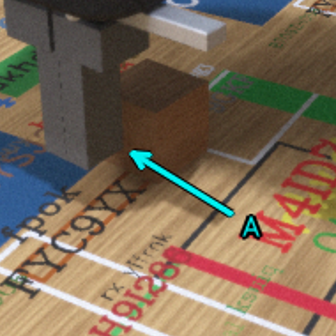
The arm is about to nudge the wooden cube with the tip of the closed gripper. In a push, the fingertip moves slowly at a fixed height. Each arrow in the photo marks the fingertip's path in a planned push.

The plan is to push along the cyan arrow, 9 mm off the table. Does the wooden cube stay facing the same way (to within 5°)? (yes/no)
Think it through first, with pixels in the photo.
The push goes from (230, 213) to (133, 153).
In the photo, it goes mostly left.
The center of mass is at (152, 119). Projected to the push's height, it's at (152, 131).
The push's line passes below the center of mass.
Pushing left, below the center of mass, turns it clockwise.
Answer: no
